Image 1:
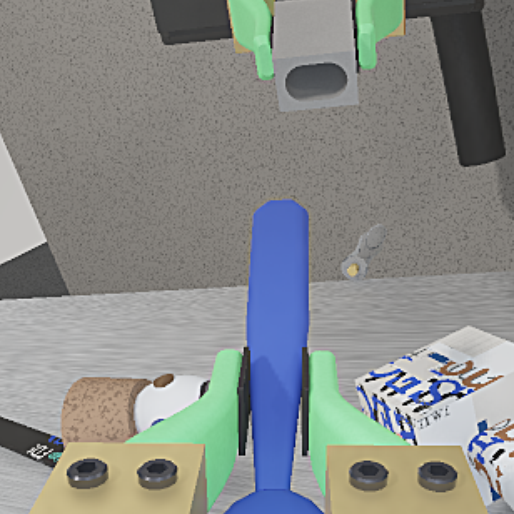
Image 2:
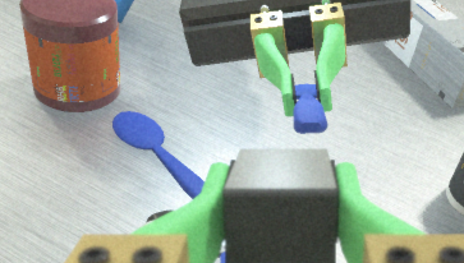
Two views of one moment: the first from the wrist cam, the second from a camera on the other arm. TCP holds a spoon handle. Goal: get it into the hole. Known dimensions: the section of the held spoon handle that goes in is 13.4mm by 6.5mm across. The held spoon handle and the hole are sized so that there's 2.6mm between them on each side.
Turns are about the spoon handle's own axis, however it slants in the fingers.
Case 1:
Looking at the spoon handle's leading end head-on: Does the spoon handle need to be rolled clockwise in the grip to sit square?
no
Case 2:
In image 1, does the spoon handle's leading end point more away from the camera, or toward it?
away
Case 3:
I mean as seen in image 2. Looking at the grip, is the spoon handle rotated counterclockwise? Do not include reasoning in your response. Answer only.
no
